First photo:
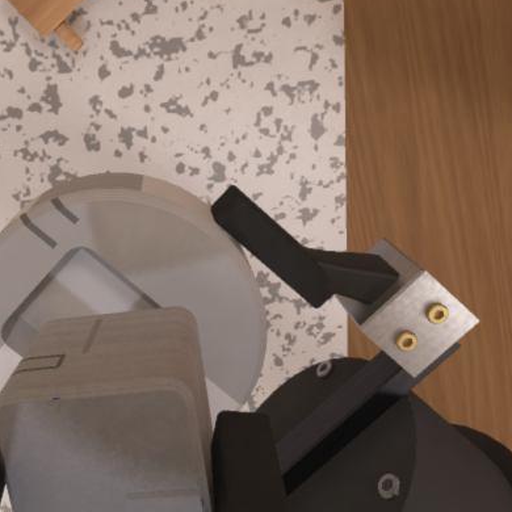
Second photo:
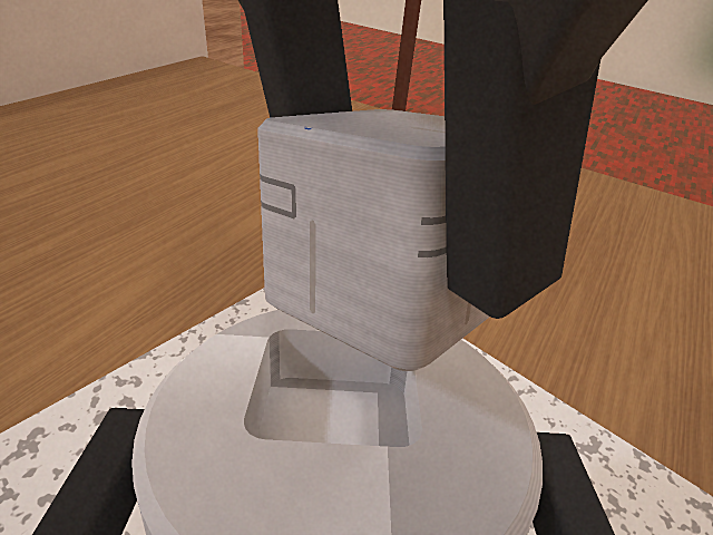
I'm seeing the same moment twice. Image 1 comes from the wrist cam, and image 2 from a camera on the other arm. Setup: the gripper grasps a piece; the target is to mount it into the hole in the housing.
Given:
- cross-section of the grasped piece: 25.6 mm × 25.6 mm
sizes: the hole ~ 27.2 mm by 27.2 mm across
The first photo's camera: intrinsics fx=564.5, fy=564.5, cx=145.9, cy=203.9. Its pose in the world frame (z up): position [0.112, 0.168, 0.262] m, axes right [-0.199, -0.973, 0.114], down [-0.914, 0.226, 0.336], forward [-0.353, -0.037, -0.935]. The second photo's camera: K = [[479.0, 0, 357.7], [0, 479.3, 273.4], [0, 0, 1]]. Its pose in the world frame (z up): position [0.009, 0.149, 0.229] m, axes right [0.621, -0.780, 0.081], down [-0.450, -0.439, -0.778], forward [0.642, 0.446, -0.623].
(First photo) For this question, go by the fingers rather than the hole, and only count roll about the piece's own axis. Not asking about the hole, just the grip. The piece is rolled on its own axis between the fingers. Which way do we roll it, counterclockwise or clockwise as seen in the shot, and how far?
Clockwise, 14.0°

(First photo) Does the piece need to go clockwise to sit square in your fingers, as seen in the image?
Yes

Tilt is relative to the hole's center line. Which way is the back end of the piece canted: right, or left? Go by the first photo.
It's canted left.

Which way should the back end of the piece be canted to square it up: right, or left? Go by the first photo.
It should be canted right.

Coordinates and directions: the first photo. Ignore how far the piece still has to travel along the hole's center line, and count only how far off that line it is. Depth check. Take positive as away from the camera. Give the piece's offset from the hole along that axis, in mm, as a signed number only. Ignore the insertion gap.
-2

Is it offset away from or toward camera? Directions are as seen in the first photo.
Toward
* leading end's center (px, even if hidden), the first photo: (127, 382)
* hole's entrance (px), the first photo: (88, 330)
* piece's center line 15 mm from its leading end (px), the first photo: (113, 439)
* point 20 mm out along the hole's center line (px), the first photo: (73, 386)
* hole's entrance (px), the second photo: (337, 379)
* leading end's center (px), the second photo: (388, 303)
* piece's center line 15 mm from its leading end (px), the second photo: (396, 197)
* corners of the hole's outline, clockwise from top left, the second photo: (271, 328), (410, 336), (424, 448), (238, 438)
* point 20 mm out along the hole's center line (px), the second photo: (342, 277)
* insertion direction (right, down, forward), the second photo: [-0.06, 0.87, 0.49]
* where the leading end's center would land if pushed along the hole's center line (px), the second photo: (376, 408)
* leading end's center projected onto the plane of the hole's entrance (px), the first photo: (133, 326)

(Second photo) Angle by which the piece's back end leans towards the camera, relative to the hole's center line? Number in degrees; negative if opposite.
-4.7

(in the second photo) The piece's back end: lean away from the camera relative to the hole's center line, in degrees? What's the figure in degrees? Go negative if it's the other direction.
4.7
